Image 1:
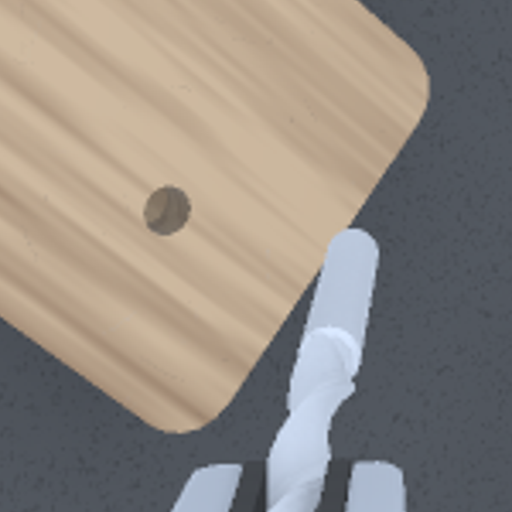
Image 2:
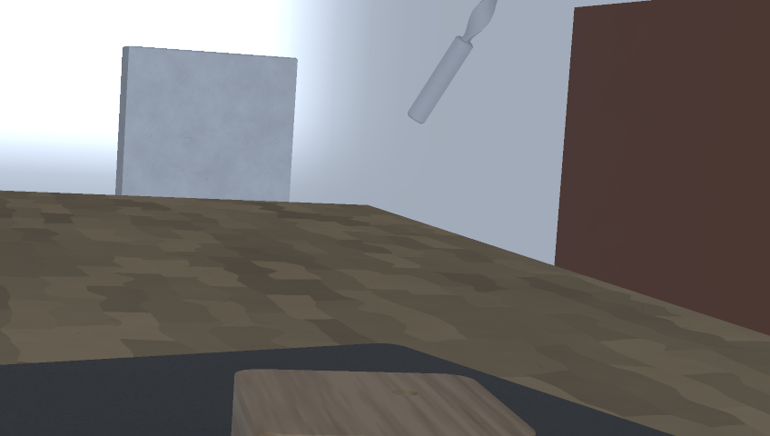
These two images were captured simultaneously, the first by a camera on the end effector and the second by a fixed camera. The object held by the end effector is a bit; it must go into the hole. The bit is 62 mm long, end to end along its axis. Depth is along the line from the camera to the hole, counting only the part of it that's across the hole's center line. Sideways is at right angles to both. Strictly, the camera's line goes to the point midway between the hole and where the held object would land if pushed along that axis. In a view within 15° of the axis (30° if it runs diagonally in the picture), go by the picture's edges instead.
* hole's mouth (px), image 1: x=167, y=210
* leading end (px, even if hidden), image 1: x=353, y=252
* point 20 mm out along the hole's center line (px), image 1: x=200, y=225
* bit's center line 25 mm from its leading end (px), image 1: x=331, y=346
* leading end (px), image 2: x=414, y=119
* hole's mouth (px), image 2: x=404, y=392
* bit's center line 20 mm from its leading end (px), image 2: x=451, y=62
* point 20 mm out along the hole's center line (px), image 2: x=409, y=328
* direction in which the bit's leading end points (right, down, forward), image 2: [-0.53, 0.82, 0.22]
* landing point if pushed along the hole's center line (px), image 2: x=396, y=395
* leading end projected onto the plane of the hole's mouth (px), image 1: x=164, y=180
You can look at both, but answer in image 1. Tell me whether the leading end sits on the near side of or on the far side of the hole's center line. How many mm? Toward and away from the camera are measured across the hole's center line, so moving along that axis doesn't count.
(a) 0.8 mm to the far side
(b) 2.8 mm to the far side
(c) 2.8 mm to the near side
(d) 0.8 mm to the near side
c
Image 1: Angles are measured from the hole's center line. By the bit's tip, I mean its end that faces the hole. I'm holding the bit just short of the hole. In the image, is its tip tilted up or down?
Up
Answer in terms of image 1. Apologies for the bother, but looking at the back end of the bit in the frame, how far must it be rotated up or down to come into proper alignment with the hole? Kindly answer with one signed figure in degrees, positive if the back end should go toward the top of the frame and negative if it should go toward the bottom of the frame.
+21°
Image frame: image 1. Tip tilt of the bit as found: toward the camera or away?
As found, the tip is tilted 21° away from the camera.
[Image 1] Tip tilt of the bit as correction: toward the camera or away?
As correction, the tip should be tilted 21° toward the camera.
